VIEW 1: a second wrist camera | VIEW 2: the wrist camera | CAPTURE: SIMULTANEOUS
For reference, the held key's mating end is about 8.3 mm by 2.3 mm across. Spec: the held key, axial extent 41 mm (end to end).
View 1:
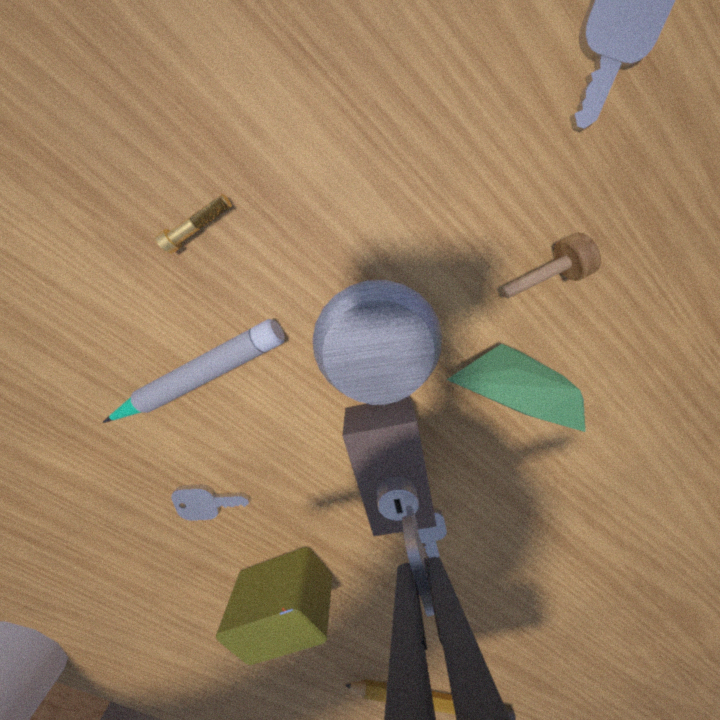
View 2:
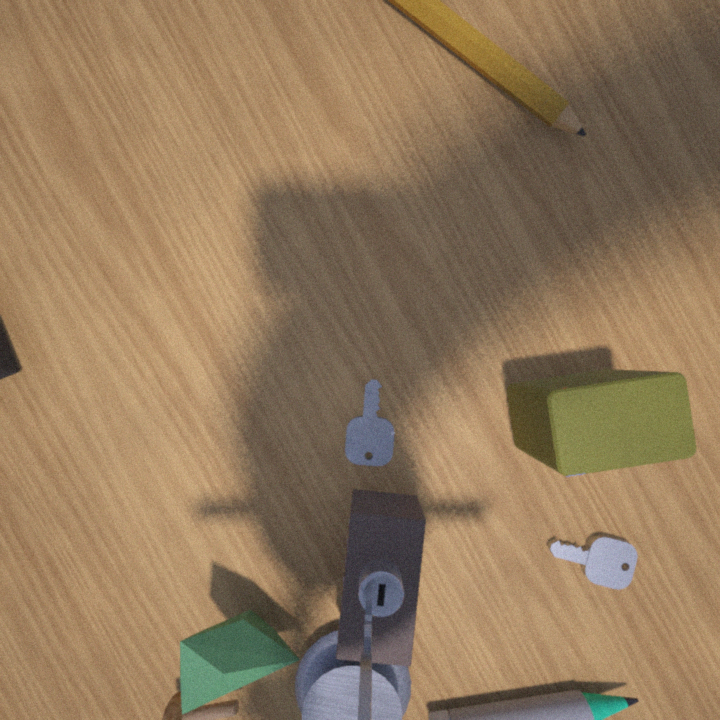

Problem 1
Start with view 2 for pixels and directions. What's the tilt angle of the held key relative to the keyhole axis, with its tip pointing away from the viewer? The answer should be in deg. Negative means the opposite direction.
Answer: -21
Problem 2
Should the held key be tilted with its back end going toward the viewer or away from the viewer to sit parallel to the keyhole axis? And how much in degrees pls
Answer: toward, 21°
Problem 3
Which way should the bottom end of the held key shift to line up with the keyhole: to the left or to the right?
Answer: right
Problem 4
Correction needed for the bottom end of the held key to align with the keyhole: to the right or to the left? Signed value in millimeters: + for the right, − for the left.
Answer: 4.9
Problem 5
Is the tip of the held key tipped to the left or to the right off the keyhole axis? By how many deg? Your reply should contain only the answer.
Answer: right, 4°
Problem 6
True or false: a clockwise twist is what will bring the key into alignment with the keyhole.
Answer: True
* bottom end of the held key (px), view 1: (410, 511)
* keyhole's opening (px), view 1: (398, 506)
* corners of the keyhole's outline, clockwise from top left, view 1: (393, 499), (399, 498), (403, 512), (396, 513)
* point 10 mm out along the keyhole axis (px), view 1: (400, 527)
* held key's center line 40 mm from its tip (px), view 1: (423, 585)
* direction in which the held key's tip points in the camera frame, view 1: [0.07, -0.02, 1.00]
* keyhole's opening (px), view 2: (381, 594)
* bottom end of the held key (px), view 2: (369, 601)
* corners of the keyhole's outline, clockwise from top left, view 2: (378, 583), (386, 584), (383, 606), (376, 605)
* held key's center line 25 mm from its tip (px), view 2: (365, 694)
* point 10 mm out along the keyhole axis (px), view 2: (383, 617)
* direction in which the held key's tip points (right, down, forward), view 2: [0.05, -0.36, 0.93]
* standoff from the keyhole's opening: 3.6 mm
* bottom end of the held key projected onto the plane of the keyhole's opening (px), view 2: (368, 593)
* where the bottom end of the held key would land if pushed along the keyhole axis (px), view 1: (409, 504)
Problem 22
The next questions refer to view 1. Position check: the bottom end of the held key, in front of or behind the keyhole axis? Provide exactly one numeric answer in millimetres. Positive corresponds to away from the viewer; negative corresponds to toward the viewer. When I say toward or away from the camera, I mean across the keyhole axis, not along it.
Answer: -0.3
